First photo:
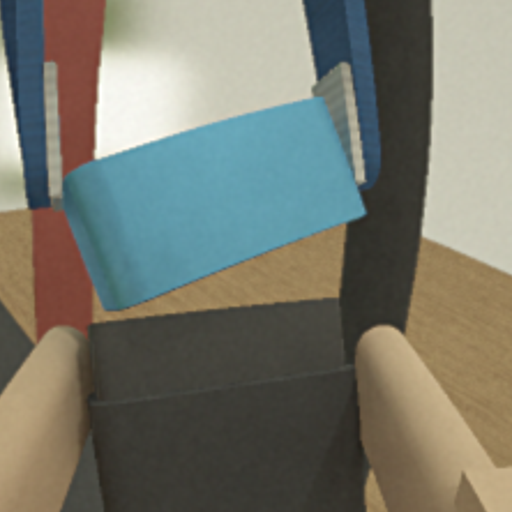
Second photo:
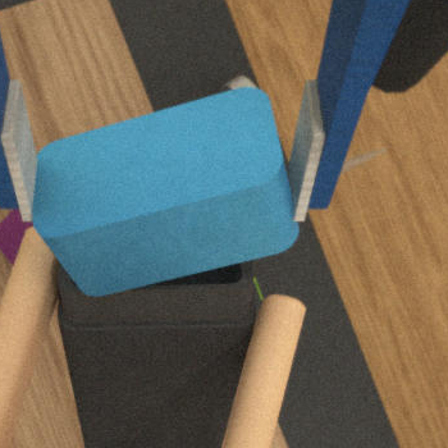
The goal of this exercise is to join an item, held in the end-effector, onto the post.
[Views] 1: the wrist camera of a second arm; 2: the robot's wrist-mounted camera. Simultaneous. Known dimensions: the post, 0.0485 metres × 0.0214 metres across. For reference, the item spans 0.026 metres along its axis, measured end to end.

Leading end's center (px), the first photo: [235, 259]
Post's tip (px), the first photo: [210, 311]
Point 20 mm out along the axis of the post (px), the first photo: [199, 212]
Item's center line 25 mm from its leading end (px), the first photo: [191, 145]
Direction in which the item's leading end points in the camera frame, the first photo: [0.35, 0.90, 0.25]
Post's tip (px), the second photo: [155, 255]
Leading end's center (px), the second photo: [181, 228]
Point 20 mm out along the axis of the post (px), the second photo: [154, 200]
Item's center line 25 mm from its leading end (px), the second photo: [150, 162]
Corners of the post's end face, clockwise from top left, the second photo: [62, 226], [247, 222], [255, 287], [57, 291]
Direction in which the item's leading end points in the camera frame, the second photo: [0.28, 0.47, 0.84]
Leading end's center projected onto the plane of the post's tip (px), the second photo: [180, 255]
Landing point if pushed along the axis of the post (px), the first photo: [240, 308]
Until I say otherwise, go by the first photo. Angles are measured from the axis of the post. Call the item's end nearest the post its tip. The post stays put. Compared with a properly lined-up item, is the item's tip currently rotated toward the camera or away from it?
The tip is rotated 10° away from the camera.
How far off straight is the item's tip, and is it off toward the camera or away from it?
10°, away from the camera
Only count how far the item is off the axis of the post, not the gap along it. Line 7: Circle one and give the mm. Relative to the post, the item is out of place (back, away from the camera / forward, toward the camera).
Back, away from the camera, 2.0 mm
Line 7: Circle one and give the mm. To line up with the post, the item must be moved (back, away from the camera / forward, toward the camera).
Forward, toward the camera, 2.0 mm
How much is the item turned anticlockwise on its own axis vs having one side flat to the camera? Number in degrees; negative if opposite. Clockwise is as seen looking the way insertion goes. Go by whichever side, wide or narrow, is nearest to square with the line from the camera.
22
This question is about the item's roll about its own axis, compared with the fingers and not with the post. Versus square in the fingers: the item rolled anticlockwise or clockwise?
Anticlockwise
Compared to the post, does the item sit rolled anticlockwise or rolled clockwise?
Anticlockwise
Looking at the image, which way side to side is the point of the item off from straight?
Right
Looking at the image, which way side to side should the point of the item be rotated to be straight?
Left
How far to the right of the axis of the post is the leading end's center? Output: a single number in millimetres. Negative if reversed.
6.1
